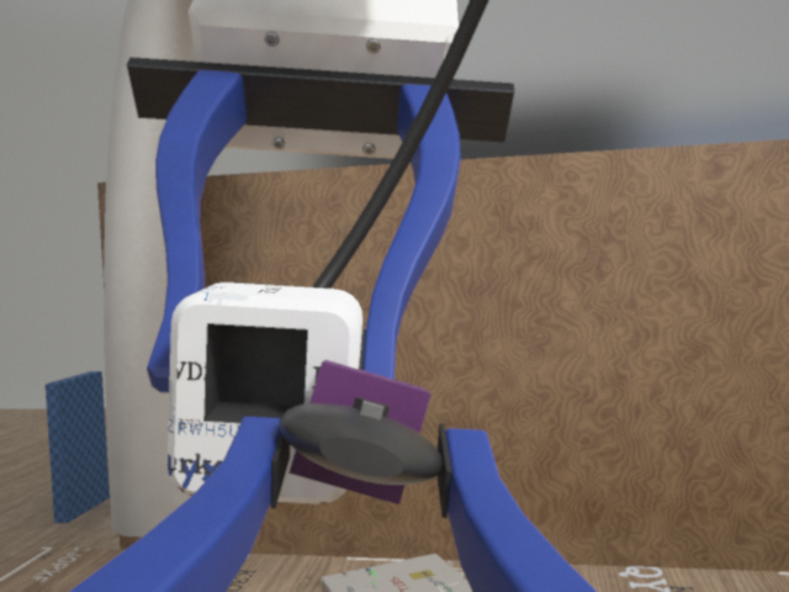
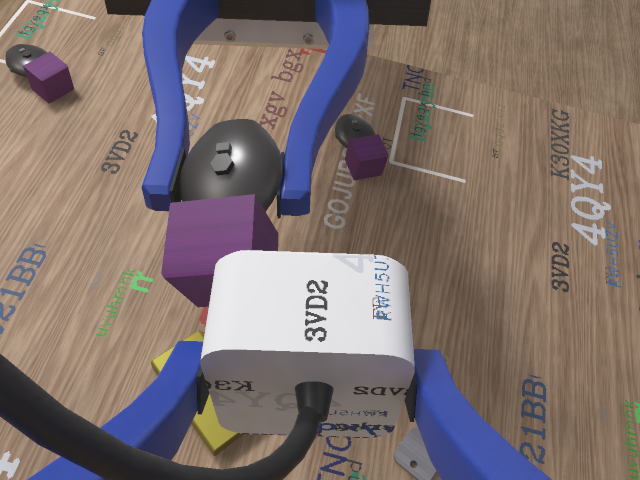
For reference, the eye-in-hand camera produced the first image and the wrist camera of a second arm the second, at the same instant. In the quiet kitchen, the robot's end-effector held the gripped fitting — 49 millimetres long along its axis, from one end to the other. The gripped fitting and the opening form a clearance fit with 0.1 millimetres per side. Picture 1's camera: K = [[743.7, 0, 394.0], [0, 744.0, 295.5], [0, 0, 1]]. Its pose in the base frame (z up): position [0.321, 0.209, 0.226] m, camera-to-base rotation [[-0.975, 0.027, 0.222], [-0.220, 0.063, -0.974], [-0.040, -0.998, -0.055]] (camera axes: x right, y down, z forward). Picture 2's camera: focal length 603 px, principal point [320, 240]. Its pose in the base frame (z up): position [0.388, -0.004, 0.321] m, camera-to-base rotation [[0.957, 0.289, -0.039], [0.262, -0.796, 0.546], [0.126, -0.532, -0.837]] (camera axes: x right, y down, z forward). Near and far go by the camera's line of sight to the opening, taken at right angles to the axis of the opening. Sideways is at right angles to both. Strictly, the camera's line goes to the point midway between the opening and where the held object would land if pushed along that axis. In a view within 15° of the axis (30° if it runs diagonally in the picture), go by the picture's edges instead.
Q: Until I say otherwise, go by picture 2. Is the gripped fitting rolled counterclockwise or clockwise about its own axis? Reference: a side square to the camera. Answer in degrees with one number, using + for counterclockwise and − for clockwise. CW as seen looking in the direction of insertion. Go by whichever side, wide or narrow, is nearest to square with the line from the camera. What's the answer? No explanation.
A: -22

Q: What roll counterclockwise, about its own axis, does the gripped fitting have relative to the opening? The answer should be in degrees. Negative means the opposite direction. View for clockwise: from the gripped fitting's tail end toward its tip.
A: -13
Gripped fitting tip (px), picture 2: [221, 290]
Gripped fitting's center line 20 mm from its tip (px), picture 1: [360, 433]
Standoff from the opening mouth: 4 mm
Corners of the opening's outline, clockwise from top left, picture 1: [206, 322], [308, 329], [303, 427], [203, 421]
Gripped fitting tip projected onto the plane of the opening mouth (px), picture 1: [360, 416]

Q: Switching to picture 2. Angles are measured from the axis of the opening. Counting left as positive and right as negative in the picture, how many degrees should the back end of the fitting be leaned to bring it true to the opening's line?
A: -3°

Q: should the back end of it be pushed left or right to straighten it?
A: right
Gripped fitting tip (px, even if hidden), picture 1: [359, 422]
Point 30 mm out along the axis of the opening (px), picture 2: [320, 190]
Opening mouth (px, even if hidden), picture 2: [317, 290]
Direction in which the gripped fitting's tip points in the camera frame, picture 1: [-0.05, 0.06, 1.00]

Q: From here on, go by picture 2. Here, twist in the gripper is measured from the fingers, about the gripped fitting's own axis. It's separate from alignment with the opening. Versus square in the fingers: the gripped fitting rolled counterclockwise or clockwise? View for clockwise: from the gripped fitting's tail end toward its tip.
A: Clockwise
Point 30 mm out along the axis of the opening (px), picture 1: [226, 414]
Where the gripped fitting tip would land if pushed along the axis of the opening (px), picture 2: [219, 304]
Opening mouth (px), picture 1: [255, 375]

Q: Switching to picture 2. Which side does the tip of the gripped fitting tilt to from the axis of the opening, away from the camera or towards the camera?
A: Away

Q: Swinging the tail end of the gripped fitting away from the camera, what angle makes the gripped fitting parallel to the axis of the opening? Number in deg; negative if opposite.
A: 11

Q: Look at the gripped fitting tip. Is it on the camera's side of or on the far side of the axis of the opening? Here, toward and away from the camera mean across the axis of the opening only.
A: Far side

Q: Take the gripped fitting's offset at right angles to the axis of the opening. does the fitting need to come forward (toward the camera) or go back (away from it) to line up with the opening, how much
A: forward, 10 mm
